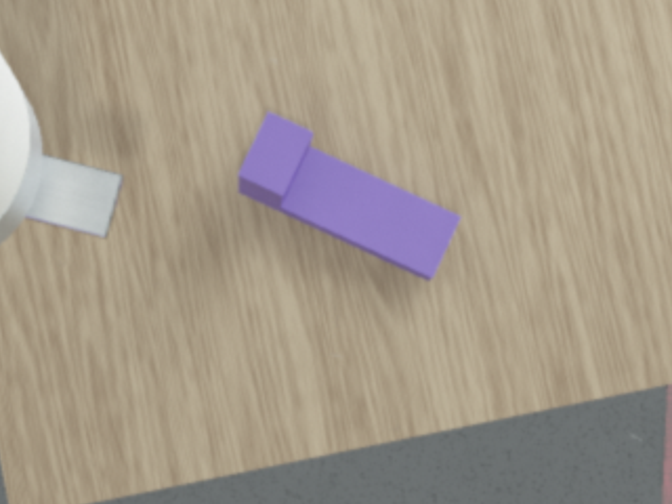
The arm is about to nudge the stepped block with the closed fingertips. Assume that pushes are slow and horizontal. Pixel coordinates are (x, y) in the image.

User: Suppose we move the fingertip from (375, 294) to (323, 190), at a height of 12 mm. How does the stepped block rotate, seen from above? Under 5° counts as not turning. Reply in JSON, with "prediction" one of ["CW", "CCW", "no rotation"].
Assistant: {"prediction": "CCW"}
